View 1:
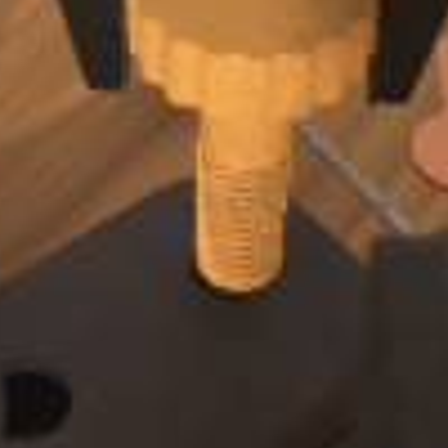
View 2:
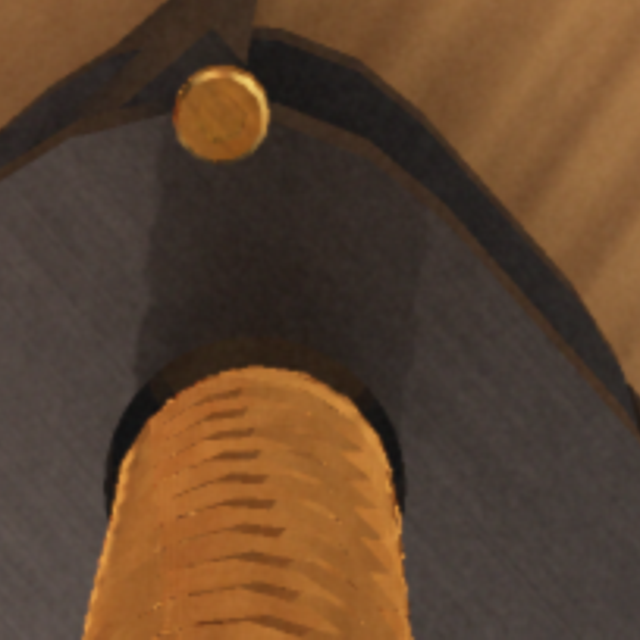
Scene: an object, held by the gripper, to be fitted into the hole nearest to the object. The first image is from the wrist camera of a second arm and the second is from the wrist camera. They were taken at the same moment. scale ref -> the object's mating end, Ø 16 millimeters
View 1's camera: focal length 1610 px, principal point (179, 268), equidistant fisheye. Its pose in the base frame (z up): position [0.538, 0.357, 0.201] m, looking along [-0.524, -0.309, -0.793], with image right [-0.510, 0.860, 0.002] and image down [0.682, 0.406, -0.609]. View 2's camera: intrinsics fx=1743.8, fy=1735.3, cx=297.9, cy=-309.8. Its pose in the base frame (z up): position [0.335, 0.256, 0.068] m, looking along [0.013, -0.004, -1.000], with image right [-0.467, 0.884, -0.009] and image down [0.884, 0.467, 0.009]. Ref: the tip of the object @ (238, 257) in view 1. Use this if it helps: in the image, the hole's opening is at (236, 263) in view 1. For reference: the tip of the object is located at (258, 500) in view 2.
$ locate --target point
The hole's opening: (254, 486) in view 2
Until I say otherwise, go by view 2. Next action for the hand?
It's lined up and straight, so guide it straight in.
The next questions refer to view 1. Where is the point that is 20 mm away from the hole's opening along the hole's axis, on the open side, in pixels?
(240, 192)
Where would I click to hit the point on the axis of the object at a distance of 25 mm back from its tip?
(243, 167)
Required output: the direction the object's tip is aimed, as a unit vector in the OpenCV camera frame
[-0.01, 0.61, 0.79]
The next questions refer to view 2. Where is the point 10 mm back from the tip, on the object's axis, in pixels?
(252, 593)
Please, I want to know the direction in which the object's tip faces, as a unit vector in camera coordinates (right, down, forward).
[0.01, -0.01, 1.00]
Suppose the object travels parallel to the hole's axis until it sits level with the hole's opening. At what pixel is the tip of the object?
(259, 486)
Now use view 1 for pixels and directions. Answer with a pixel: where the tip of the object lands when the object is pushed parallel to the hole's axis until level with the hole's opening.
(238, 263)
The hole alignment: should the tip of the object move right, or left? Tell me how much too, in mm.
left, 0.2 mm
